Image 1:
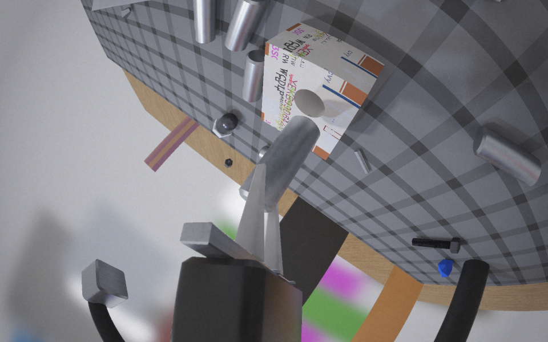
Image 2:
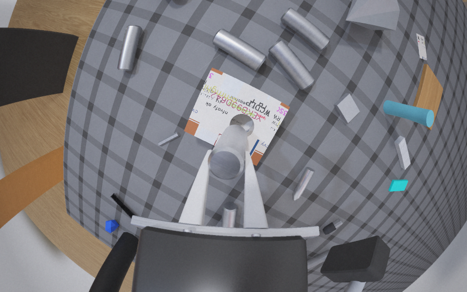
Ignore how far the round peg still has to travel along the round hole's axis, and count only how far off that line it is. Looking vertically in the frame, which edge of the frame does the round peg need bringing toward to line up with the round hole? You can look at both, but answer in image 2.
The top edge
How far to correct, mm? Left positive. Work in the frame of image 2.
-6 mm
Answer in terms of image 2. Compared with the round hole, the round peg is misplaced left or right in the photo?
Left
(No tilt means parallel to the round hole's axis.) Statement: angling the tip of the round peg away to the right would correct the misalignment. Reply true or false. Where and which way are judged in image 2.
false
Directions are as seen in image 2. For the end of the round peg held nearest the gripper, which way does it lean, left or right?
left
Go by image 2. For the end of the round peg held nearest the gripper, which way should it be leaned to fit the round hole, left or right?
right
